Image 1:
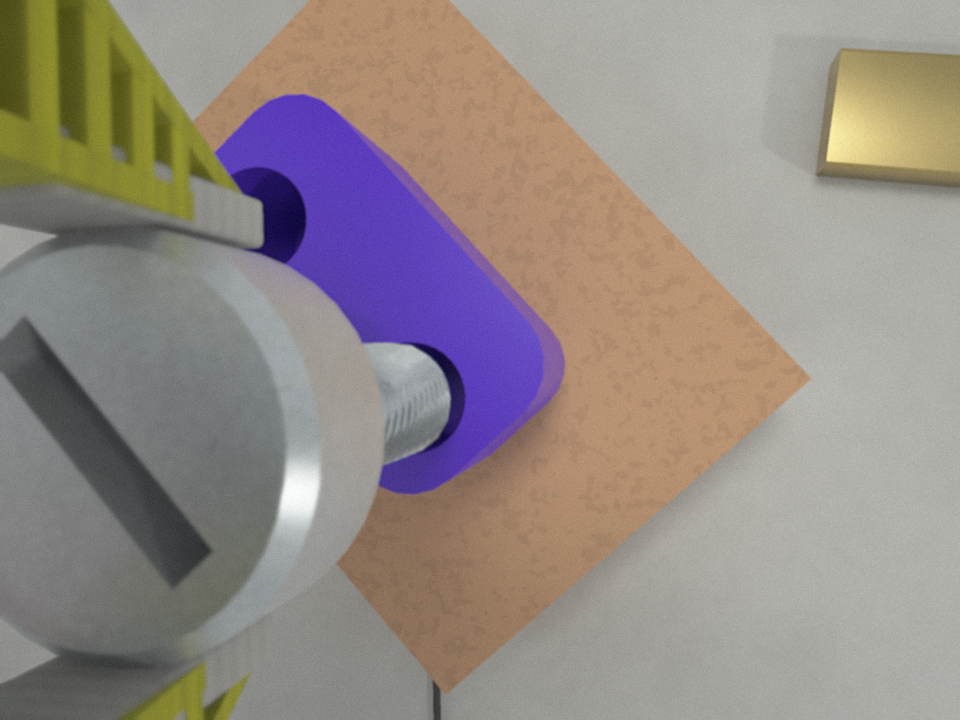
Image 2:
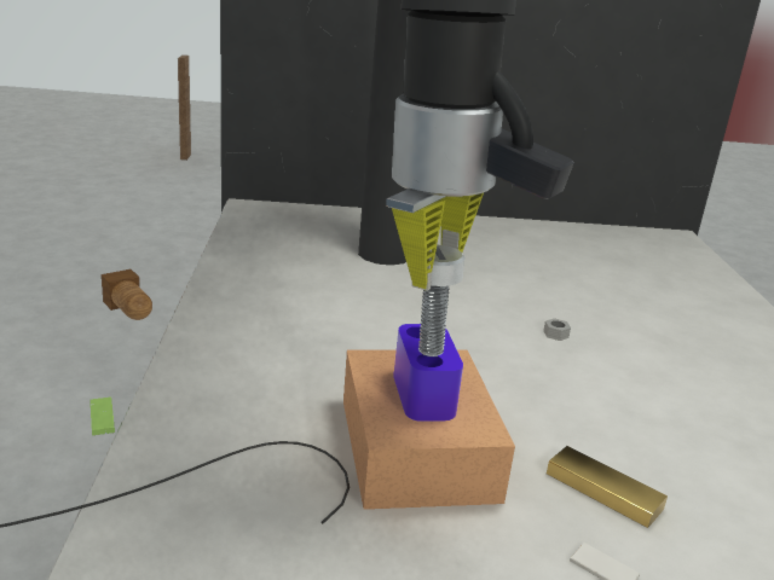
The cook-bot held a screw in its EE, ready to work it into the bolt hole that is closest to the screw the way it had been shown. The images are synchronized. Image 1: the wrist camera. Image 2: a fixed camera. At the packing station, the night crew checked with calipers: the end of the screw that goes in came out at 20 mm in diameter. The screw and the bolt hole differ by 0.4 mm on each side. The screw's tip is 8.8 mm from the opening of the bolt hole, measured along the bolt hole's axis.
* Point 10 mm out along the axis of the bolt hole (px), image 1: [395, 400]
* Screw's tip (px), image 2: [431, 350]
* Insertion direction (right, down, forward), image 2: [-0.08, 0.90, 0.42]
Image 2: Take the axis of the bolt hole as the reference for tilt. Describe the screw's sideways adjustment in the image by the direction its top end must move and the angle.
Right, 2°
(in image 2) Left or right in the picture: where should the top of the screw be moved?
Right
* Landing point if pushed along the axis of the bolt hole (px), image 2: [429, 360]
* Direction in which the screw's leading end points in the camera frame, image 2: [-0.05, 0.91, 0.41]
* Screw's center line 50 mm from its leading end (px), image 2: [435, 291]
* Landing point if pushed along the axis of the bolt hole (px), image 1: [411, 398]
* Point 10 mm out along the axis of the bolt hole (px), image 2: [431, 349]
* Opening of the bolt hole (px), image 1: [410, 398]
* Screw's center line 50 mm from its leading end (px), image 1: [268, 421]
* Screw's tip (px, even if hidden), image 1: [398, 399]
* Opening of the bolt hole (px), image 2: [429, 360]
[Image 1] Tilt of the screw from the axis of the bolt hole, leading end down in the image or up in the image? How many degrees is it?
0°
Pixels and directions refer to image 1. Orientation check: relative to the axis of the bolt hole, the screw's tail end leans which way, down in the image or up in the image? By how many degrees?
0°
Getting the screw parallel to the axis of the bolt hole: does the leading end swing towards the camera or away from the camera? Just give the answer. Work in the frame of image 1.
Away
